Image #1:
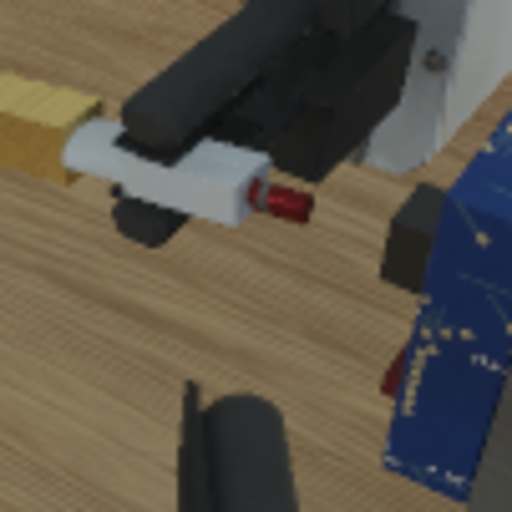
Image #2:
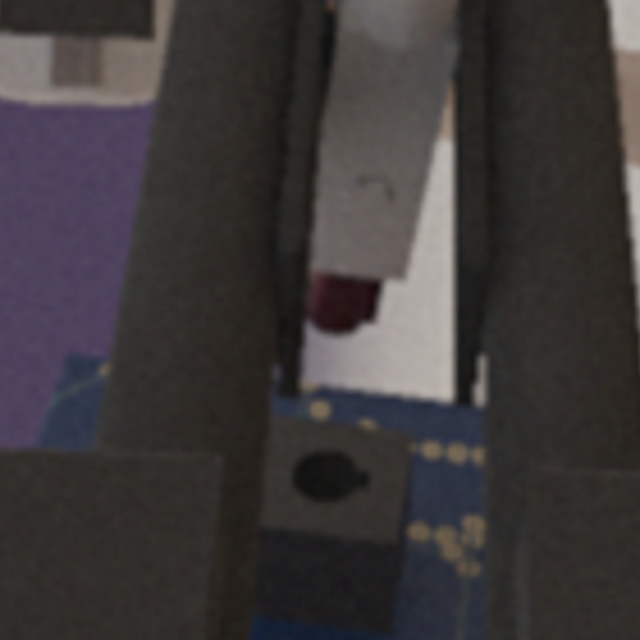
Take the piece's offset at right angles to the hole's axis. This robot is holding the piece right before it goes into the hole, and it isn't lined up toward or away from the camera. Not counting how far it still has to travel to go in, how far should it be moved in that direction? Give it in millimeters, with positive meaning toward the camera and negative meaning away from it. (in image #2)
+2.8 mm
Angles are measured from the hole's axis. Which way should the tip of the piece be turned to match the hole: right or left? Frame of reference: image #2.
Right
